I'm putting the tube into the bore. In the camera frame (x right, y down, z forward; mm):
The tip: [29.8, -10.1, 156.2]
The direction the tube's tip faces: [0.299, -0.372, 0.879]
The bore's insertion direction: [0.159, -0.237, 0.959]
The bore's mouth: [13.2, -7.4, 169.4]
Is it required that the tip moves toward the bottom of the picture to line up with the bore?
yes
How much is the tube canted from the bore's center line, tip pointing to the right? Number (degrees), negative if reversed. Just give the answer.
+8.3
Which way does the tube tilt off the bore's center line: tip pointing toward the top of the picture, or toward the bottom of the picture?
up
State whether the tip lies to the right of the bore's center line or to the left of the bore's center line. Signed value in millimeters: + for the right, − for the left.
+18.4
